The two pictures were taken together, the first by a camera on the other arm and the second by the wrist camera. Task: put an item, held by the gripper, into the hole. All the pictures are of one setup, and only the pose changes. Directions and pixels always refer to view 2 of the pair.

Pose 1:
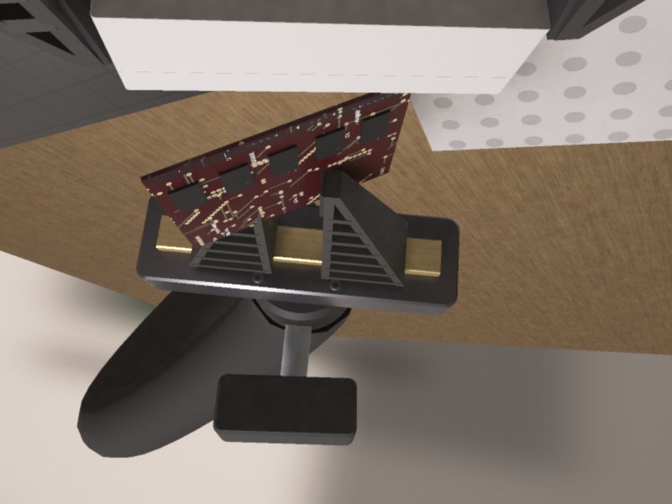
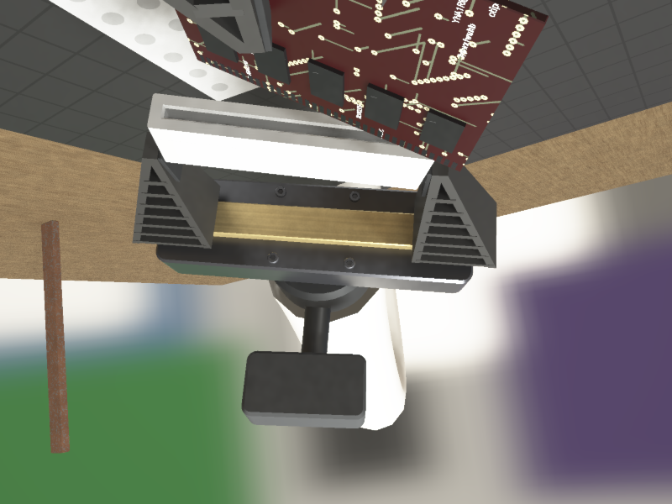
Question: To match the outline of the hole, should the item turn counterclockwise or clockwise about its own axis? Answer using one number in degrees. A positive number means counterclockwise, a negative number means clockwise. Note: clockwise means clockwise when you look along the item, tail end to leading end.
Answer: 20

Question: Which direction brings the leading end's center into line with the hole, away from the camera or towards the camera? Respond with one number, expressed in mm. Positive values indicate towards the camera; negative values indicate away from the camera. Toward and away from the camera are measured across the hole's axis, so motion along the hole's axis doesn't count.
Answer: -4.9

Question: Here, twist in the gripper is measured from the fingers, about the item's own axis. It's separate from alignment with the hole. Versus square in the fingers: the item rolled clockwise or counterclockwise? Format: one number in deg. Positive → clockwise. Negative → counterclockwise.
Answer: 28

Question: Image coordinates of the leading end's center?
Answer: (326, 112)

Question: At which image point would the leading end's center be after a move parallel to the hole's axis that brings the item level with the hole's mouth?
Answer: (322, 145)

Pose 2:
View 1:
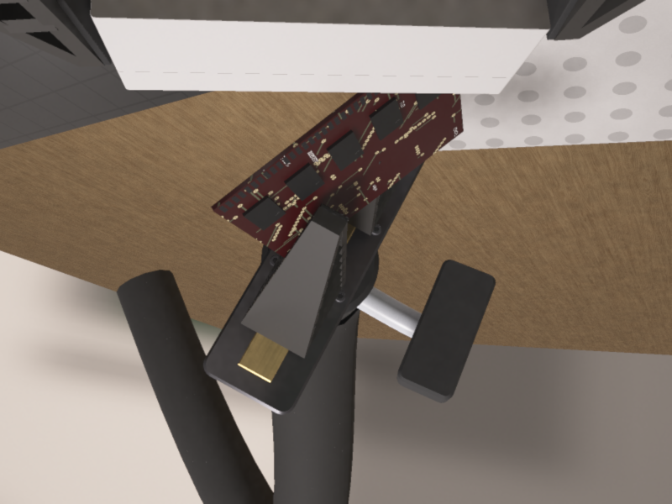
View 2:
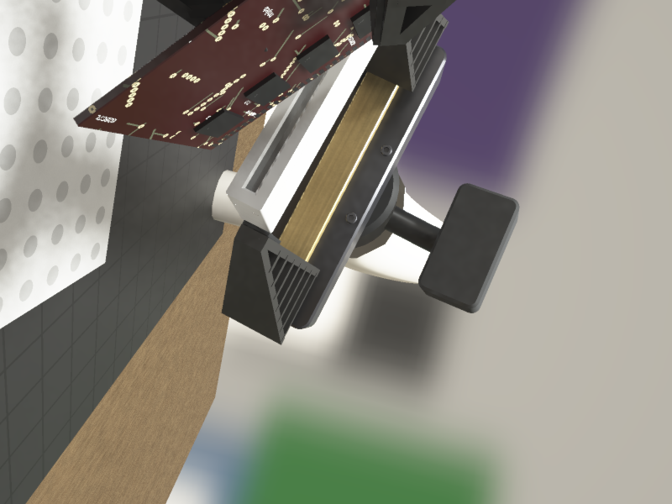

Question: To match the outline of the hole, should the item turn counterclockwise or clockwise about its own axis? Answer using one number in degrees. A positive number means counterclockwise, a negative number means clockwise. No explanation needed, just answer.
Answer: 32

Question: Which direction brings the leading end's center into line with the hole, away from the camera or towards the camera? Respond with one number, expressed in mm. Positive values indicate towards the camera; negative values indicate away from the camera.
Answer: -5.5

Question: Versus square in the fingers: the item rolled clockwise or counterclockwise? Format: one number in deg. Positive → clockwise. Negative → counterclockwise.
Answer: -29

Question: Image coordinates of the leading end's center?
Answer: (324, 68)

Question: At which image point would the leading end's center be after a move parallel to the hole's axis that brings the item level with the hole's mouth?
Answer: (325, 93)

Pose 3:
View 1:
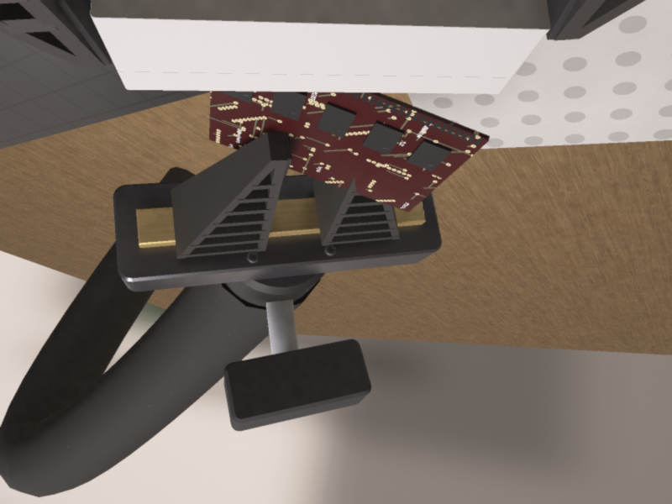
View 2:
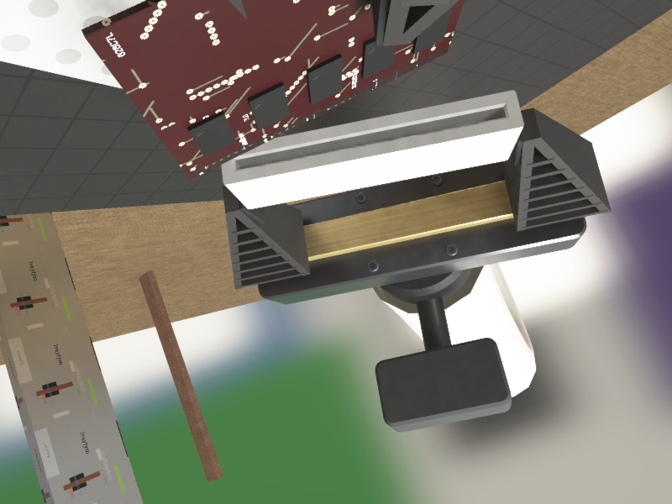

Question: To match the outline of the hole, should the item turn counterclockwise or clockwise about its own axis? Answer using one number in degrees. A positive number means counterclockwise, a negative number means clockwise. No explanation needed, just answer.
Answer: -19

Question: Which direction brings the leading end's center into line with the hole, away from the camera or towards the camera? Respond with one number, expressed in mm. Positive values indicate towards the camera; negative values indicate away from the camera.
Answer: 4.3

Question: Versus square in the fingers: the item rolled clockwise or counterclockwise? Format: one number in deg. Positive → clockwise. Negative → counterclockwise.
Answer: -25

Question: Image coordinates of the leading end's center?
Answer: (320, 112)

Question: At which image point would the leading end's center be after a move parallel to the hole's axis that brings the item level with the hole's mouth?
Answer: (327, 133)
